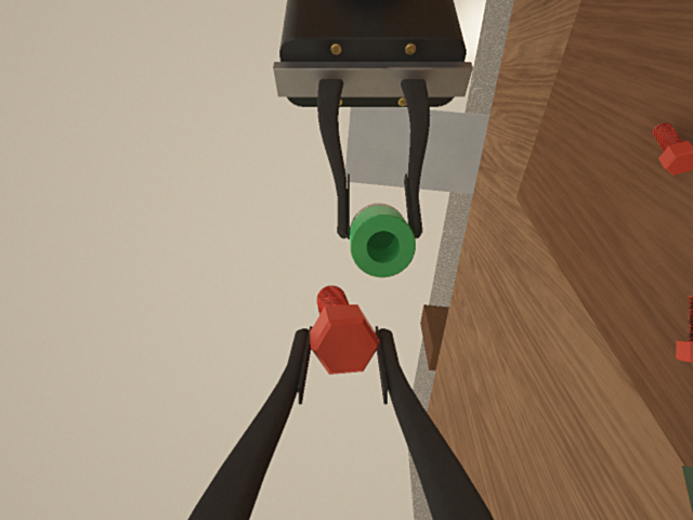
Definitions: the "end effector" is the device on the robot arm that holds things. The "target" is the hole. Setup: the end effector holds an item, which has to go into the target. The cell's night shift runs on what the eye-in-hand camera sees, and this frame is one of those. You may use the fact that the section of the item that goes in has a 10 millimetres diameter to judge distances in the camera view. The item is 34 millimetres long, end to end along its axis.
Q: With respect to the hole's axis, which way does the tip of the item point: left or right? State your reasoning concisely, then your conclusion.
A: Tip at [331, 298]
30 mm back along its center line: [344, 341]
If it were straight, that would be at [326, 343]
The difference has a component of 18.1 px right
At about 3.81 px/mm, that's 18.1 / 3.81 = 4.8 mm
Its rear end leans asin(4.8 / 30) = 9° that way, so its tip points left
Answer: Left
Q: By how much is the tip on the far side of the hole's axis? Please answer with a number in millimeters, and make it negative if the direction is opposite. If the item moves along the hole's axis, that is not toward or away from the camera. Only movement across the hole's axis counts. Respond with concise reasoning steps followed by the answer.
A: Tip at [331, 298], hole at [383, 247]
Gap along the axis ≈ 6.3 mm
Pushed straight in, it lands at [331, 291]
Its miss has a component of 40.3 px away from the camera
Scale that way ≈ 2.78 px/mm
Offset = 40.3 / 2.78 = 14.5 mm
Answer: 14.5
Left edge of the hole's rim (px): [366, 248]
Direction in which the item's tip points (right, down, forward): [-0.16, -0.29, 0.94]
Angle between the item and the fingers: 9°
